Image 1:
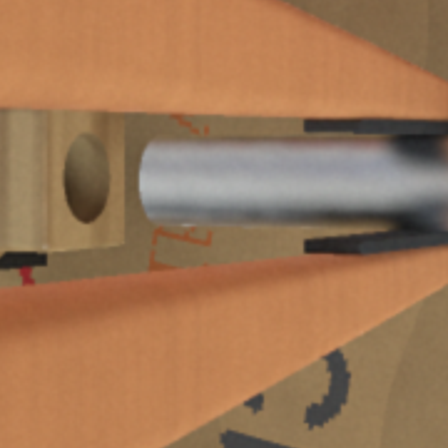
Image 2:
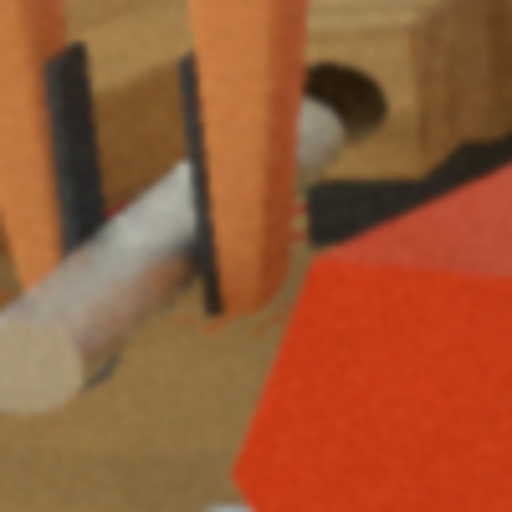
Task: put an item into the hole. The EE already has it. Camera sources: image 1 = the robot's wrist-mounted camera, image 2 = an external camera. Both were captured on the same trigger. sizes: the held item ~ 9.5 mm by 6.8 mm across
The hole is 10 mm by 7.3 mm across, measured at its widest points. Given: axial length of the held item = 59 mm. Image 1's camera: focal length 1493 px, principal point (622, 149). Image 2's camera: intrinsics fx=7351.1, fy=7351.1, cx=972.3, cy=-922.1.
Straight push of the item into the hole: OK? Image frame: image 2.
Yes. It's lined up and straight, so push it straight in.
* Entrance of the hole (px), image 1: (87, 177)
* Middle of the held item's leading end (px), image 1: (160, 180)
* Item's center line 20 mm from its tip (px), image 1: (323, 181)
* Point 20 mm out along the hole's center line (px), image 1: (242, 179)
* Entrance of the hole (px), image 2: (330, 105)
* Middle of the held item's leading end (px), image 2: (288, 138)
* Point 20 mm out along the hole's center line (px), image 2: (247, 175)
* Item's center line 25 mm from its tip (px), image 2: (181, 230)
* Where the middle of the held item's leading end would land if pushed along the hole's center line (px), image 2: (327, 105)
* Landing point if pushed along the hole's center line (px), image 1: (87, 179)
